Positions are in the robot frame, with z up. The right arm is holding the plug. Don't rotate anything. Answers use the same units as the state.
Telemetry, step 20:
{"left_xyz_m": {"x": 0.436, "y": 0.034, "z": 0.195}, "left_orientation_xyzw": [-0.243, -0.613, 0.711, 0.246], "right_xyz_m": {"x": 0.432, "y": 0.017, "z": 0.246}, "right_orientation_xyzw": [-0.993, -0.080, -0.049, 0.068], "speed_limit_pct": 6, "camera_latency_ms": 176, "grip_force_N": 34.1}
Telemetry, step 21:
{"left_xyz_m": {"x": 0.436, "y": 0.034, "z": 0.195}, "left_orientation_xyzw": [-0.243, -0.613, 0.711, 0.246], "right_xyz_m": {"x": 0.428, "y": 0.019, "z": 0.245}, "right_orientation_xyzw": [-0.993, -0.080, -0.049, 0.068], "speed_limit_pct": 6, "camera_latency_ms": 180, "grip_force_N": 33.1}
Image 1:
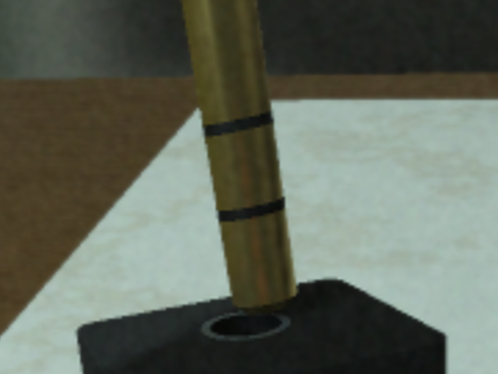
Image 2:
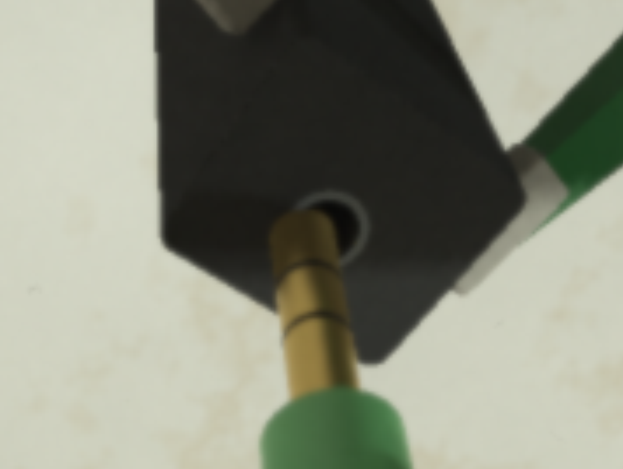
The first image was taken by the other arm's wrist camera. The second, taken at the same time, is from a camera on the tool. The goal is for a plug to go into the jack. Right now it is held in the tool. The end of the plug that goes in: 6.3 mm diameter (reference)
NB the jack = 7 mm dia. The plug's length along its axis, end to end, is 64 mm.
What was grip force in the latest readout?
33.1 N

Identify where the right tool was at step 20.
{"x": 0.432, "y": 0.017, "z": 0.246}

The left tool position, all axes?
{"x": 0.436, "y": 0.034, "z": 0.195}

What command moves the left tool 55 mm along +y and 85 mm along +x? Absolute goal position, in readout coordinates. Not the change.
{"x": 0.521, "y": 0.089, "z": 0.195}
